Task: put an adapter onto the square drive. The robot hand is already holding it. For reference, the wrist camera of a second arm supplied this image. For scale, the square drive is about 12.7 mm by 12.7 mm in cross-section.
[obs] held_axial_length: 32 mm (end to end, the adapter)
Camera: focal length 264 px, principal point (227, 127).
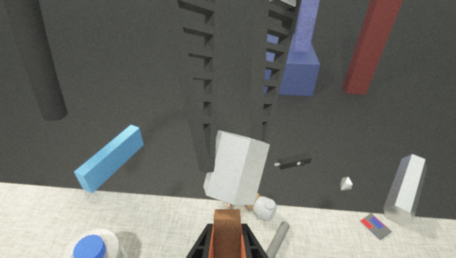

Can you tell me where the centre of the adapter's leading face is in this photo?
(227, 195)

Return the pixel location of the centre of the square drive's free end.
(227, 213)

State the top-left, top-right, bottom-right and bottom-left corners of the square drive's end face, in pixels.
(214, 209), (239, 209), (241, 219), (213, 219)

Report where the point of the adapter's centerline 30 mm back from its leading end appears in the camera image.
(242, 140)

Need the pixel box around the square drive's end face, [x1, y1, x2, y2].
[213, 209, 241, 219]

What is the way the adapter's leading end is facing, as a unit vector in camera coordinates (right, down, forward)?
[-0.25, 0.97, 0.02]

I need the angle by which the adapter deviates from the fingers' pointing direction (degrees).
13°

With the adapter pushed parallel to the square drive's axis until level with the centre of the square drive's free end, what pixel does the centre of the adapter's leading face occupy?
(227, 204)

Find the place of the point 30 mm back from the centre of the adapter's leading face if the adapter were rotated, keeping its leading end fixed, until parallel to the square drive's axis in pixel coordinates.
(227, 139)

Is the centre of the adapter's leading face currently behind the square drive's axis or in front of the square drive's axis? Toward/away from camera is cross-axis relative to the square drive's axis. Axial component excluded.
behind

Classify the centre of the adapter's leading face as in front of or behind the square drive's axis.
behind

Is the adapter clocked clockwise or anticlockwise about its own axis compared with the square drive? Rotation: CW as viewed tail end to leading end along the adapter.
anticlockwise

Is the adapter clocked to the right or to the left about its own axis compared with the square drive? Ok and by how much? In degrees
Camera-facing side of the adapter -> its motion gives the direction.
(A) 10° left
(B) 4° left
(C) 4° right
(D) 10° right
D

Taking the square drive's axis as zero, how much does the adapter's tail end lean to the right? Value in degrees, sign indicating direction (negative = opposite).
15

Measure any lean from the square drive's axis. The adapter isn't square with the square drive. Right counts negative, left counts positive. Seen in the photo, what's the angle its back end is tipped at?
-15°

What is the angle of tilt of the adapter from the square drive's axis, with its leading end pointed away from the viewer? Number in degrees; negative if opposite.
-2

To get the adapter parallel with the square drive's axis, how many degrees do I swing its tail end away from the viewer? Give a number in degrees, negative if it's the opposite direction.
-2
